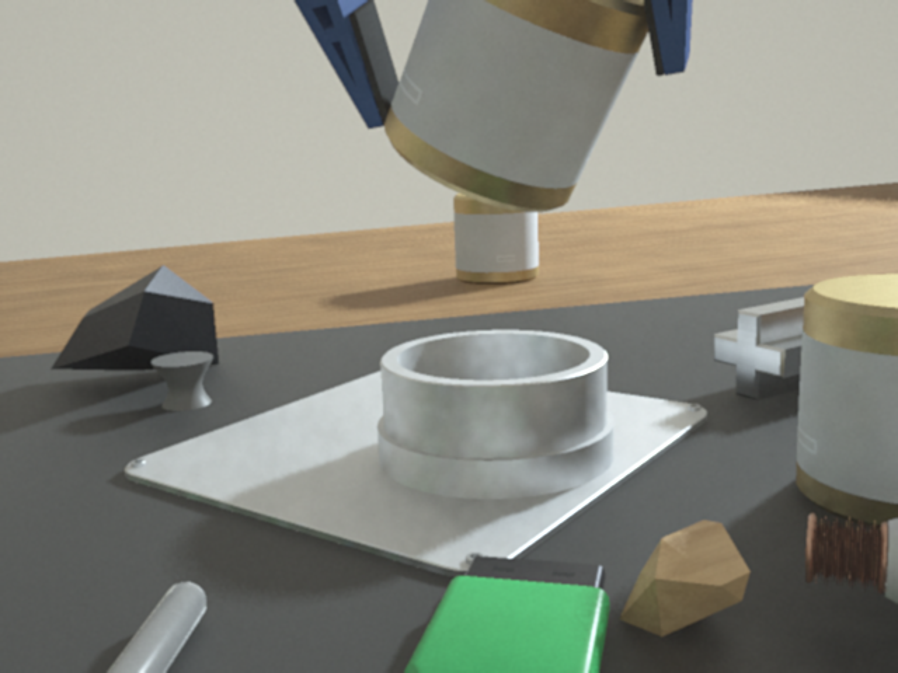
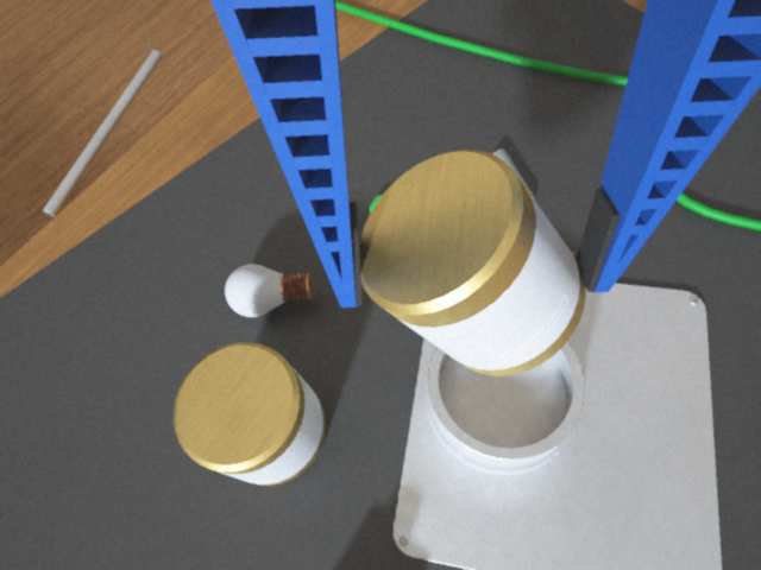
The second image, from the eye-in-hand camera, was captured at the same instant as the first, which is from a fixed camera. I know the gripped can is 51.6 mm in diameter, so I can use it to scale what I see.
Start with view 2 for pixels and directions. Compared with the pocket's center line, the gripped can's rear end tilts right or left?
Left
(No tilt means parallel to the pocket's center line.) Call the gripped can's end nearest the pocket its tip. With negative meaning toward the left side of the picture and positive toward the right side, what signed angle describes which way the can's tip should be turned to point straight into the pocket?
-28.2°
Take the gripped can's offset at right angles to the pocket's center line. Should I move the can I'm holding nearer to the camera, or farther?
I should move it nearer.
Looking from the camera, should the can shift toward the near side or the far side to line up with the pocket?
Near side
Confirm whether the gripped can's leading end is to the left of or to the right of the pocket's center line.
Left
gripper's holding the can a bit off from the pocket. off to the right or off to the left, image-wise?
to the left
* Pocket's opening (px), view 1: [493, 354]
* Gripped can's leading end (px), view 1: [475, 166]
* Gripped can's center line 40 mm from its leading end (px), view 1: [536, 17]
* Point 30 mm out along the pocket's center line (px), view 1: [490, 249]
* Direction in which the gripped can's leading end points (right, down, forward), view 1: [-0.35, 0.81, 0.47]
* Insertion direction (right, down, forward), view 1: [0.04, 0.97, 0.22]
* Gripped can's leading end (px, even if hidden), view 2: [509, 304]
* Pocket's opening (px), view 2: [504, 380]
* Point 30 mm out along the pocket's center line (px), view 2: [511, 357]
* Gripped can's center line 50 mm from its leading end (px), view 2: [435, 230]
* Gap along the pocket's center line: 53.4 mm
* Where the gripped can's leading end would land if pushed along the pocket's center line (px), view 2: [498, 354]
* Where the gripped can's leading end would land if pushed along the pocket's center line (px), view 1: [481, 364]
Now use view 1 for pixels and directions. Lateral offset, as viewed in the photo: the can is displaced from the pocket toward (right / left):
Left
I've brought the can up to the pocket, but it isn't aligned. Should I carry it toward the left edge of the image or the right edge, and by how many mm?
The right edge, 3.2 mm
